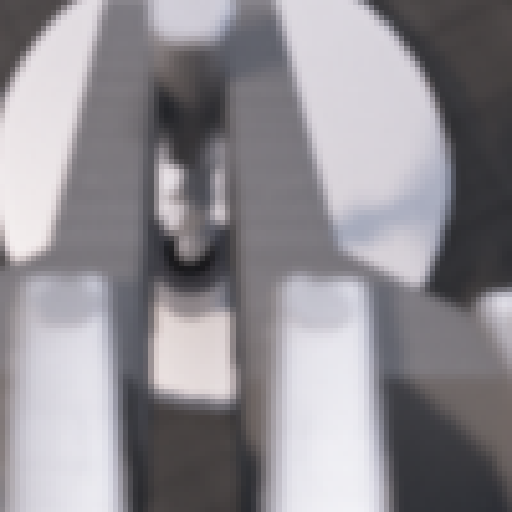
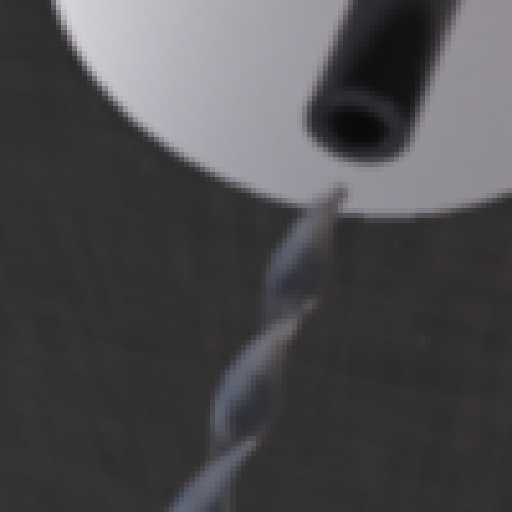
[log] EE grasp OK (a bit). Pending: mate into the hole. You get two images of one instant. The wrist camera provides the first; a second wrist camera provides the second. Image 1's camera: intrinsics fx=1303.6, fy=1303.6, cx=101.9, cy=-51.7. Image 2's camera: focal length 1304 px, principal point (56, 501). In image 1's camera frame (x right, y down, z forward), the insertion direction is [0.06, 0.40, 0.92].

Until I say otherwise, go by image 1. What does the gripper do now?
It's lined up and straight, so push it straight in.
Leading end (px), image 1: (189, 238)
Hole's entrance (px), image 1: (189, 250)
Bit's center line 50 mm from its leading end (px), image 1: (190, 143)
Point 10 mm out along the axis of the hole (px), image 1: (189, 238)
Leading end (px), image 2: (329, 198)
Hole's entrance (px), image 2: (355, 130)
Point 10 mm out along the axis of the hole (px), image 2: (331, 193)
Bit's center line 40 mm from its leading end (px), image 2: (216, 482)
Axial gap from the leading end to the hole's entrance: 11.1 mm
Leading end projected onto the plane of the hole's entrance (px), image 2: (356, 128)
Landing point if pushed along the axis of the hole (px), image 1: (190, 251)

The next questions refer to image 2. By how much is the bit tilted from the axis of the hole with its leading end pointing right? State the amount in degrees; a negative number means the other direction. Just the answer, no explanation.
+1
